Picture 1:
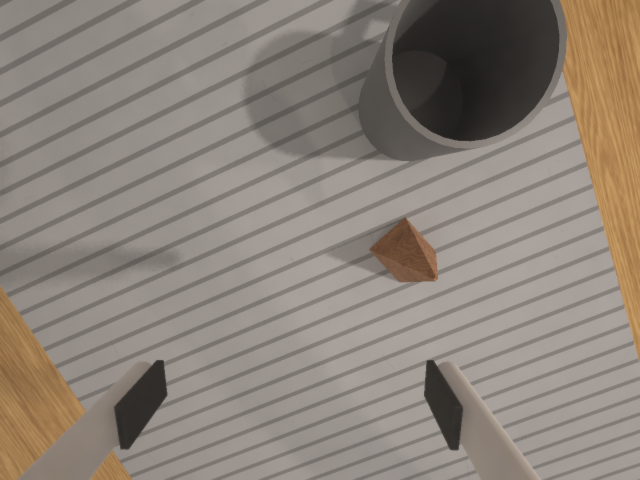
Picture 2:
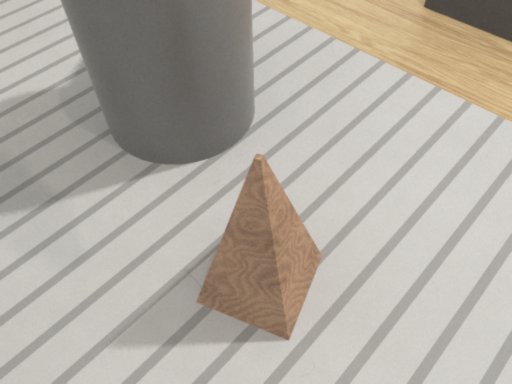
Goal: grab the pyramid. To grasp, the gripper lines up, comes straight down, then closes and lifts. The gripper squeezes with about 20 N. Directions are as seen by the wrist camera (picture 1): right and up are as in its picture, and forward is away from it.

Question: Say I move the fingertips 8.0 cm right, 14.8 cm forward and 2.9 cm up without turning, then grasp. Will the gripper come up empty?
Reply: No
